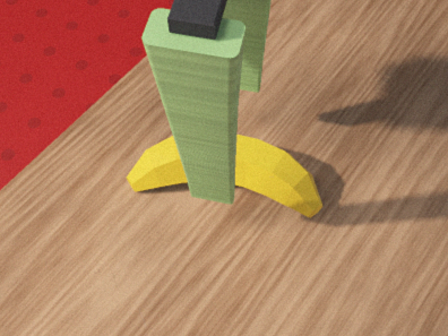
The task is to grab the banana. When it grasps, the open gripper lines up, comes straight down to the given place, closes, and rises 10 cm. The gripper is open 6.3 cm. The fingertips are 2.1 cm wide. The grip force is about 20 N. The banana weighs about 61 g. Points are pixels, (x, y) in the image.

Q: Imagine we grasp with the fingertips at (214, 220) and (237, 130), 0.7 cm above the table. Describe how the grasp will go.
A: It's held firmly, and lifts cleanly.
